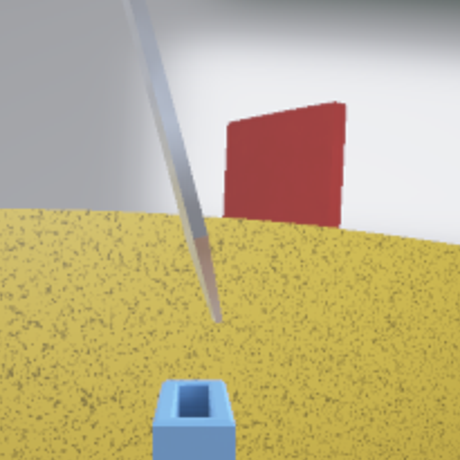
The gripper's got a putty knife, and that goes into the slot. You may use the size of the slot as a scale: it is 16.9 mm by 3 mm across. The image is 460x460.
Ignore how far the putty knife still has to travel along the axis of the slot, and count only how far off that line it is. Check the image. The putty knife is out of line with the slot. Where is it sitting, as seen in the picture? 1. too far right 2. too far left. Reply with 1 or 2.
1

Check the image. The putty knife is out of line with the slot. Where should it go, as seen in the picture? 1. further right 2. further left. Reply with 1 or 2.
2

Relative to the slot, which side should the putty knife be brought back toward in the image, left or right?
Left

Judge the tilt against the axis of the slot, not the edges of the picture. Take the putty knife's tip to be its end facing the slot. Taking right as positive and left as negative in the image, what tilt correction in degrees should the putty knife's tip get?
-14°

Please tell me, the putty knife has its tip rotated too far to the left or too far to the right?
Too far to the right.

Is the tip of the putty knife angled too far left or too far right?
Too far right

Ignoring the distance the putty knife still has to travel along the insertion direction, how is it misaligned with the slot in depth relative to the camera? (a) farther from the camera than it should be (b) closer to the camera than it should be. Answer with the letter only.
a
